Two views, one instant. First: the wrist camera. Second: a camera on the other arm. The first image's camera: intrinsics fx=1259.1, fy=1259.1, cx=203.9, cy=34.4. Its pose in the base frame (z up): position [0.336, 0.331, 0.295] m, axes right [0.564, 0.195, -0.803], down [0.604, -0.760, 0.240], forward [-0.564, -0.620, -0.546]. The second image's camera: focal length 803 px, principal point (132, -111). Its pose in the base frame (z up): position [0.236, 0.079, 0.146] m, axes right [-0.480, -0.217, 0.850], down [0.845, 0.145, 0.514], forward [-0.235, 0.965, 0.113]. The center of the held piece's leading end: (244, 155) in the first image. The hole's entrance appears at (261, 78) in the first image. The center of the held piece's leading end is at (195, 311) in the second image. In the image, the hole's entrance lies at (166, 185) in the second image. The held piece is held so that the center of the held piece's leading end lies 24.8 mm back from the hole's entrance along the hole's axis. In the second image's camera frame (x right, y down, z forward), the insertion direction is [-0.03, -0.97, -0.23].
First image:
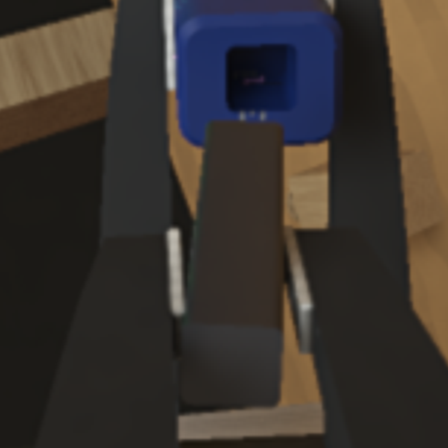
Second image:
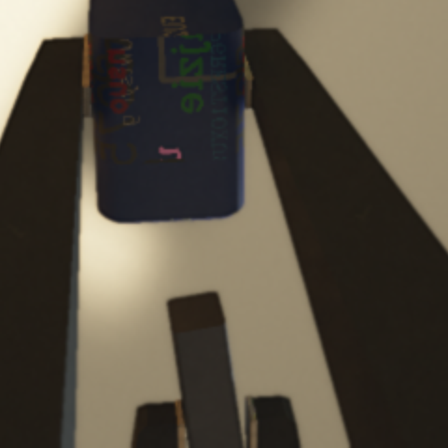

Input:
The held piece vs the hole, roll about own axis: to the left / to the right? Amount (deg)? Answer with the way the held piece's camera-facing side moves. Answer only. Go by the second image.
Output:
2° right

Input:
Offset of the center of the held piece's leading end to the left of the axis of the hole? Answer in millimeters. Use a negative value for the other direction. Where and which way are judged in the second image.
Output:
-4.5

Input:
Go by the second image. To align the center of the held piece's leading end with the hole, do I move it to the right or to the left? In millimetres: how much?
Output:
4.5 mm left

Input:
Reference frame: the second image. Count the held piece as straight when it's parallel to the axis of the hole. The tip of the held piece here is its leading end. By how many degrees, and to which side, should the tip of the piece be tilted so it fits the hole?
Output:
7° to the right

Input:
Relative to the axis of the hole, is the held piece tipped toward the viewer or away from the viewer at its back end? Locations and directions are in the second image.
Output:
Toward
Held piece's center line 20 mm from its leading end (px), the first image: (238, 247)
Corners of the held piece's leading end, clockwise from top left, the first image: (205, 119), (284, 122), (281, 190), (204, 186)
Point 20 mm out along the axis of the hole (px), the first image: (275, 132)
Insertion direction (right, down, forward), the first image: [-0.05, -0.31, 0.95]
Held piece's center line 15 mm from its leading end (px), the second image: (206, 388)
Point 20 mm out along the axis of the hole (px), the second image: (169, 286)
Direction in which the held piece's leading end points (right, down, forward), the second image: [-0.15, -0.98, -0.13]
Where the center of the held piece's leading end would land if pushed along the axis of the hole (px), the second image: (193, 186)
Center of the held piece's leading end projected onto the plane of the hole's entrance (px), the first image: (230, 84)

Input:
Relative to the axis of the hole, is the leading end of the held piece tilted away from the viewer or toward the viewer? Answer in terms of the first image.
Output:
Toward

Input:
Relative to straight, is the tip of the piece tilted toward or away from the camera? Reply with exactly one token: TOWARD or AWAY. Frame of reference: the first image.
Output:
TOWARD

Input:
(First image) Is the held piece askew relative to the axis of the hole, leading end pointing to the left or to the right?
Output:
Right
